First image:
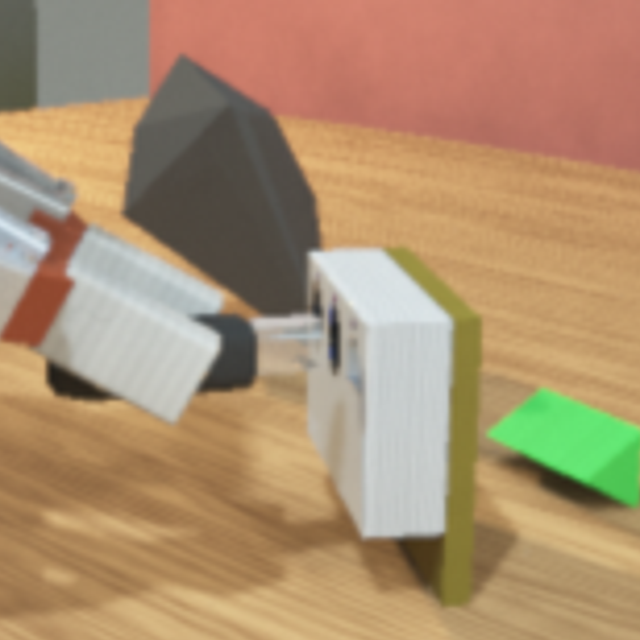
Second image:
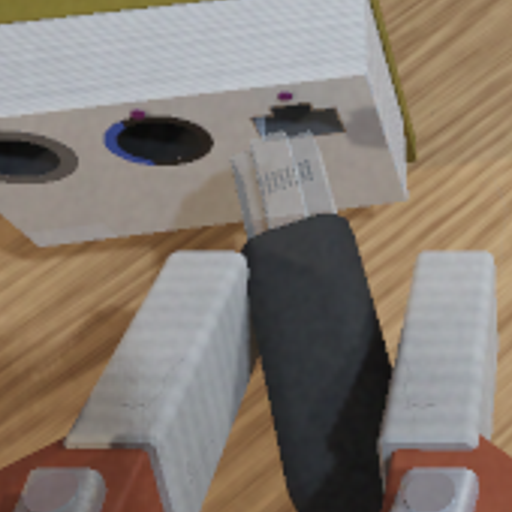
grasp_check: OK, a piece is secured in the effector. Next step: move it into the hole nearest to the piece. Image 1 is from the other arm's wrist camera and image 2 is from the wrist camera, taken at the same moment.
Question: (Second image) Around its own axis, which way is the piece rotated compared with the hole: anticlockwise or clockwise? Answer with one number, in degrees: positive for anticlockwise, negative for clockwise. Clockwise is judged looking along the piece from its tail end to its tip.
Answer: 0
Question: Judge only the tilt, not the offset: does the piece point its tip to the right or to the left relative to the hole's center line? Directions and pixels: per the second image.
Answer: Left
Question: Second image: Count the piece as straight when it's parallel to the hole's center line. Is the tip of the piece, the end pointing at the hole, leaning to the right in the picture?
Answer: No
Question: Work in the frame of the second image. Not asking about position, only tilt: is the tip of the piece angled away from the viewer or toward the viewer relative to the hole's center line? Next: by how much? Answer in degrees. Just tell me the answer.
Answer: Away, 5 degrees
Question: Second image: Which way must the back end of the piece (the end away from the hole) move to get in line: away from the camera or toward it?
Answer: Away from the camera
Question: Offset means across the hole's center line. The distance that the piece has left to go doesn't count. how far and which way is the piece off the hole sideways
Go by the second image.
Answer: 3.1 mm left
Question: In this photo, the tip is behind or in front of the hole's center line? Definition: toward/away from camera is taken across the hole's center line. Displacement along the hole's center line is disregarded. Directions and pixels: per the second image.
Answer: In front
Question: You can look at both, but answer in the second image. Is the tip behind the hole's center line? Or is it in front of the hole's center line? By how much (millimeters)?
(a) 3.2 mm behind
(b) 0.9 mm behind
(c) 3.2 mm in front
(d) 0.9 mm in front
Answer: c
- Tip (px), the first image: [317, 346]
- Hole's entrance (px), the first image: [353, 367]
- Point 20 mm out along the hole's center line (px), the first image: [250, 371]
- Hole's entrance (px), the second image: [298, 124]
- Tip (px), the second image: [276, 154]
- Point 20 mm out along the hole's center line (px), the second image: [297, 248]
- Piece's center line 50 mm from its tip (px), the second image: [362, 505]
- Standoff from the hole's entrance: 6.7 mm
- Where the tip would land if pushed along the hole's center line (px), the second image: [277, 113]
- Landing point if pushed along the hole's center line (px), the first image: [351, 344]
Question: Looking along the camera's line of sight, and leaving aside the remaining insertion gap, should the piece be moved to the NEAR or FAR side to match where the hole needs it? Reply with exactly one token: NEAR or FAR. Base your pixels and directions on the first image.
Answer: NEAR
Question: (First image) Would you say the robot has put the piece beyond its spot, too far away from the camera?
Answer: Yes
